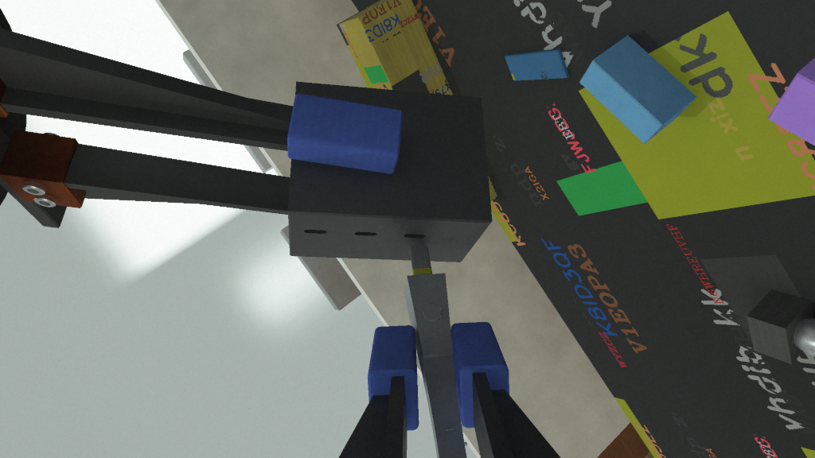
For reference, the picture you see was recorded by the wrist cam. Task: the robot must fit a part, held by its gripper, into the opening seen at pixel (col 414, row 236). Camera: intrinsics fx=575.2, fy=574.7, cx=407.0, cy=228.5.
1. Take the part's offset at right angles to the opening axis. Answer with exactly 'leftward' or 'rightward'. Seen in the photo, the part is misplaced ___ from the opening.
rightward

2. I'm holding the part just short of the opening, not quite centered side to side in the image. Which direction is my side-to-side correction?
Leftward.

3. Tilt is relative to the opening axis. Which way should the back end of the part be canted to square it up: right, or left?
It should be canted left.

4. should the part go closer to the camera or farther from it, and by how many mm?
closer to the camera, 5.7 mm

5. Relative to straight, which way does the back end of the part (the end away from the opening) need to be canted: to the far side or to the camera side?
Far side
